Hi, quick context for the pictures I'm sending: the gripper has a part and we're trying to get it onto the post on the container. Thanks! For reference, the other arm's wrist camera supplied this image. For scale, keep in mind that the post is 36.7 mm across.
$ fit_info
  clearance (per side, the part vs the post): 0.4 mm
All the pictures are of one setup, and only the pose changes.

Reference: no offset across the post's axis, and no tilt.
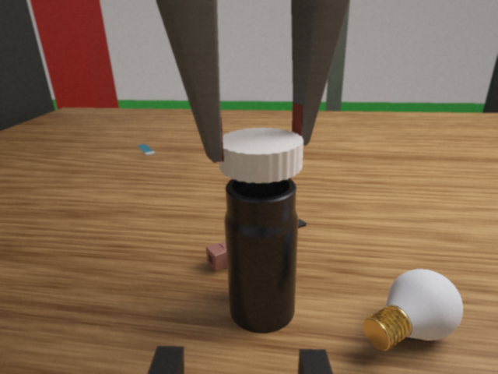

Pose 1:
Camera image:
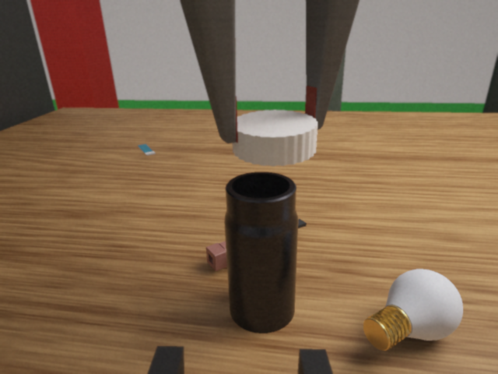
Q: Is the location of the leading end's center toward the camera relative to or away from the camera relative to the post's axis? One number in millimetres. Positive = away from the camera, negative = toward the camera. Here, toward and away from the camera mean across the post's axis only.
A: 2.9
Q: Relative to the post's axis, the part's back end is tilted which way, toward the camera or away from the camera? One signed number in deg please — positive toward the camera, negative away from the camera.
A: 3
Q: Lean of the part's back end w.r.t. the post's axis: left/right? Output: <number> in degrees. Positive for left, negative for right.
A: 0
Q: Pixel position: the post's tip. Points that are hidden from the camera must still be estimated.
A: x=260, y=184
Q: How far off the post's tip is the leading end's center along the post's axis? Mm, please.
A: 18.6 mm

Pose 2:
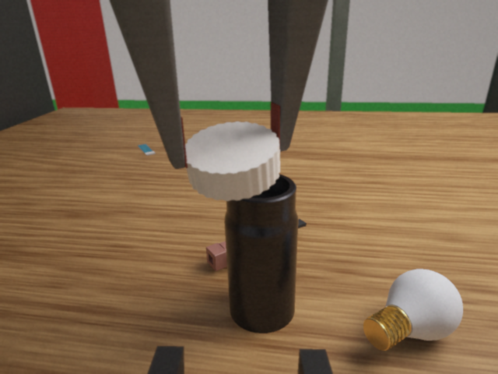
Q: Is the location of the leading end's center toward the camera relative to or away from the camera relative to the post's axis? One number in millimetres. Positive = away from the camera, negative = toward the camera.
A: -17.8
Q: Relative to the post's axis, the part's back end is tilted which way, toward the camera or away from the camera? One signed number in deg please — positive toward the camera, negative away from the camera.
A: 13
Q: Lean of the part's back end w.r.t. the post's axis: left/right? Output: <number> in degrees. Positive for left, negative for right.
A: 3
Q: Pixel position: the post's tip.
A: x=260, y=184
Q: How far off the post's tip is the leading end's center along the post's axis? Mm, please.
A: 15.7 mm
